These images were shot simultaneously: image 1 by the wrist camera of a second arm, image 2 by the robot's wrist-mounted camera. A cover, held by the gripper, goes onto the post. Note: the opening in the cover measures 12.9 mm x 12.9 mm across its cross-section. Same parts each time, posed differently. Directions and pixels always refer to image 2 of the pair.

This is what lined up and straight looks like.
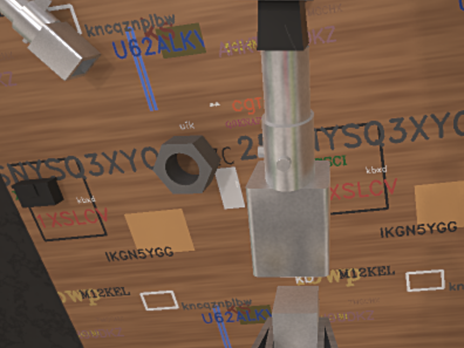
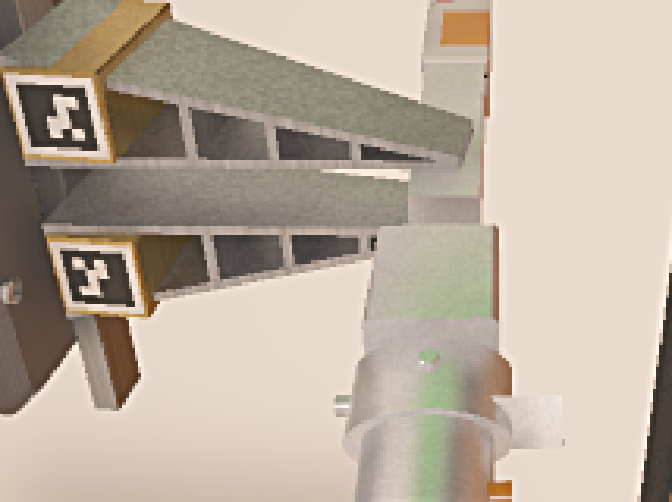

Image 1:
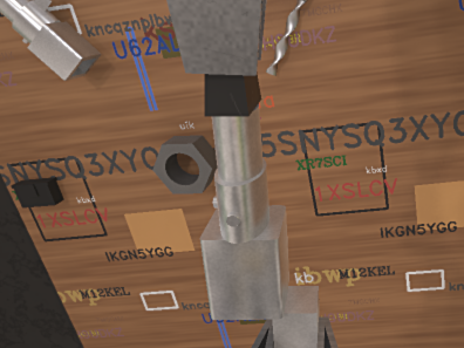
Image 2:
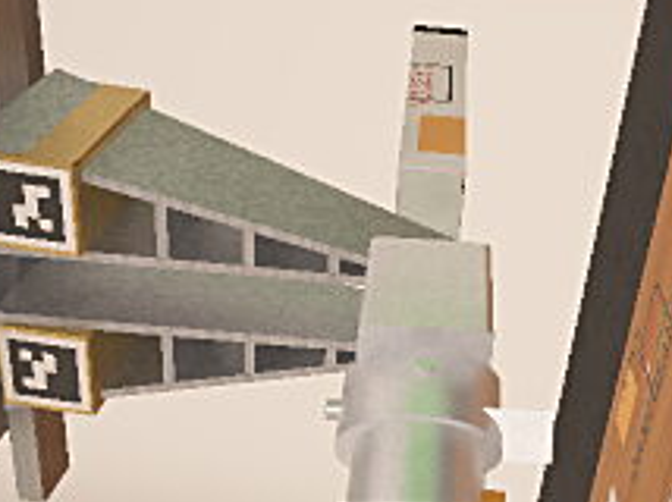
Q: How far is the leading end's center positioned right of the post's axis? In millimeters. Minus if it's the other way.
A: +1
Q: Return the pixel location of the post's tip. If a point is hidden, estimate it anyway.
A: [420, 349]
